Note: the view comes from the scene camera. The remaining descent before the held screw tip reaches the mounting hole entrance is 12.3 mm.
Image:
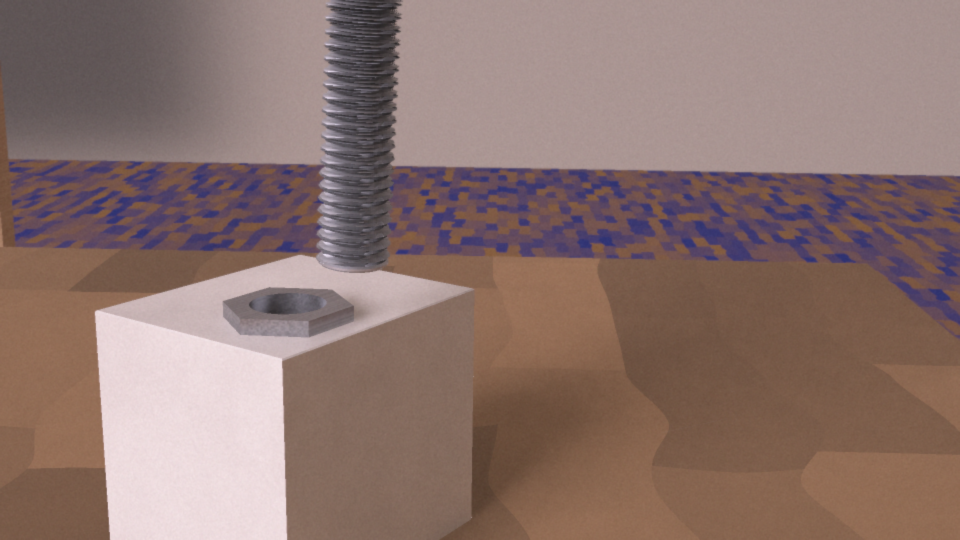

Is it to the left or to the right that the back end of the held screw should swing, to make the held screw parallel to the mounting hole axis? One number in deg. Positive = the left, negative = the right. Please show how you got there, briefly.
Bottom at [352, 262]
50 mm back along its center line: [363, 28]
If it were straight, that would be at [350, 26]
The difference has a component of 12.5 px to the right
At about 4.92 px/mm, that's 12.5 / 4.92 = 2.5 mm
Its back end leans asin(2.5 / 50) = 3° that way, so its bottom points to the left
So: 3

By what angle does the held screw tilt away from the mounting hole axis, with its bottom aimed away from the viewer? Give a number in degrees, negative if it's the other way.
4

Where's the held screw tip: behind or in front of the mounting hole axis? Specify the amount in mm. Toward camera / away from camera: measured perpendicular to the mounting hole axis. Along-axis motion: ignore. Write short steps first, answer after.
Bottom at [352, 262], mounting hole at [287, 303]
Gap along the axis ≈ 12.3 mm
Pushed straight in, it lands at [353, 317]
Its miss has a component of 15.2 px toward the viewer
Scale that way ≈ 1.26 px/mm
Offset = 15.2 / 1.26 = 12.1 mm
So: In front, 12.1 mm

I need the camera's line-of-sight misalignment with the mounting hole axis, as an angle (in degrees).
74°

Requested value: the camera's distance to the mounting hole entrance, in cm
27.6 cm

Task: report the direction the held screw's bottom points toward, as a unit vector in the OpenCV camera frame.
[-0.07, 0.95, 0.30]

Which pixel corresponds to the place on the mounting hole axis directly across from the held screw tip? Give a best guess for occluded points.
[286, 250]

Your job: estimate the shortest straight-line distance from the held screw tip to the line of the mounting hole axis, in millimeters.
18.7 mm
